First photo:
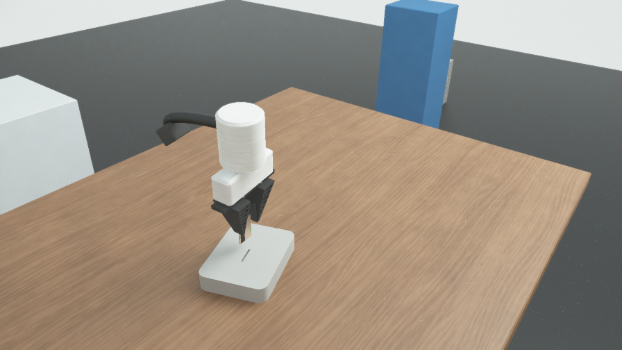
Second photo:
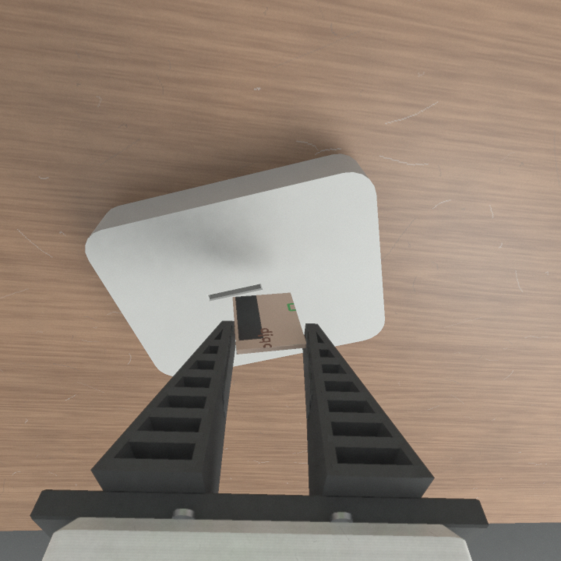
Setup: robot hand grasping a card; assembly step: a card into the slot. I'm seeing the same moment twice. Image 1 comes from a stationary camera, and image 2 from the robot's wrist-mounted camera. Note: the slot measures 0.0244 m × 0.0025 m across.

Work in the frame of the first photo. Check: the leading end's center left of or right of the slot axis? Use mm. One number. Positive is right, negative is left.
1
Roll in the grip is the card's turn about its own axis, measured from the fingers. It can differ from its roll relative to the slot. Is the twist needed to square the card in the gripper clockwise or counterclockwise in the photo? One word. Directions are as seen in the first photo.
clockwise
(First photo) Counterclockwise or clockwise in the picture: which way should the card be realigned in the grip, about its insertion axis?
clockwise
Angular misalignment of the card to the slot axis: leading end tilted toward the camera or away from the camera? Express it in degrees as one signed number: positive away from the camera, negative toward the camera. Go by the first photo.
-6
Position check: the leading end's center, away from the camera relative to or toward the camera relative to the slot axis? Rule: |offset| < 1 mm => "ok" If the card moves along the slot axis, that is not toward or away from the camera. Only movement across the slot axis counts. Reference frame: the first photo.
Away
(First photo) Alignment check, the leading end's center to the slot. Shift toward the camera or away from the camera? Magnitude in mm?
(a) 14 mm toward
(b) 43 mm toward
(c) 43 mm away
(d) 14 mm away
a
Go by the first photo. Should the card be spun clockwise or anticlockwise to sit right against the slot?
anticlockwise
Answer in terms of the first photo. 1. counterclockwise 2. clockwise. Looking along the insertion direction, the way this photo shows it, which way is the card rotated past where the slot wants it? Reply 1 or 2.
2
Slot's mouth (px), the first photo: (245, 255)
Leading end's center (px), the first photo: (245, 239)
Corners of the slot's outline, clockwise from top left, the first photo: (248, 249), (249, 249), (242, 261), (240, 260)
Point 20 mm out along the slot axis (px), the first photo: (244, 242)
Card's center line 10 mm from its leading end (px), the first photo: (245, 233)
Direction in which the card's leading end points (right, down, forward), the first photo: [-0.01, 0.91, 0.41]
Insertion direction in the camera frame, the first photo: [-0.02, 0.86, 0.51]
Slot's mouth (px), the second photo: (234, 292)
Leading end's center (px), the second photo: (261, 296)
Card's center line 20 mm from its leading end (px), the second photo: (267, 327)
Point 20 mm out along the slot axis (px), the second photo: (232, 322)
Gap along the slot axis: 14 mm
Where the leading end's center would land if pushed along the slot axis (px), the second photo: (261, 277)
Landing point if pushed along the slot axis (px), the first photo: (246, 248)
